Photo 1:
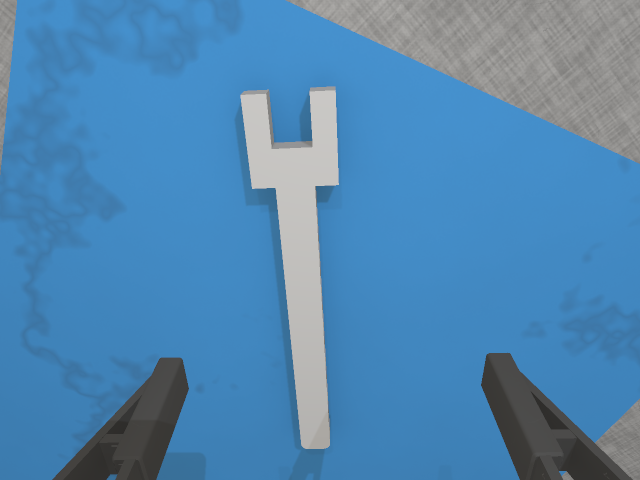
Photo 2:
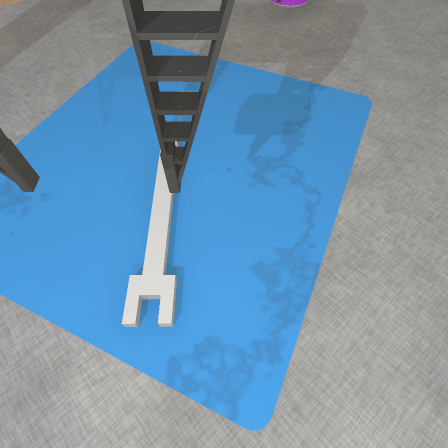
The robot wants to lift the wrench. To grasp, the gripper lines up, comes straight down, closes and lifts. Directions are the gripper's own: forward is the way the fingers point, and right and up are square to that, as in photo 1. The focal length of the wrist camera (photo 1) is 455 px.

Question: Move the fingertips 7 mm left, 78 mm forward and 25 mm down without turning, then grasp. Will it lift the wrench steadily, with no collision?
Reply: No.

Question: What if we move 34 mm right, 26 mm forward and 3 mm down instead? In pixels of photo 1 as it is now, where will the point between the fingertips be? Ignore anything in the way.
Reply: [442, 317]

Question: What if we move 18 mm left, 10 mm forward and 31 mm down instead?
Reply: [274, 425]

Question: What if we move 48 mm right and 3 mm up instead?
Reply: [528, 360]

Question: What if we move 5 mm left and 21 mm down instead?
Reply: [314, 429]

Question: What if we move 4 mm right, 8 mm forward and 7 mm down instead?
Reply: [349, 370]

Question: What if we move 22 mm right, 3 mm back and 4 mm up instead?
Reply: [423, 366]

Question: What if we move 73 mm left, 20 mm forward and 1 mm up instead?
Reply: [84, 323]

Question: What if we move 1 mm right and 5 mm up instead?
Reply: [338, 356]
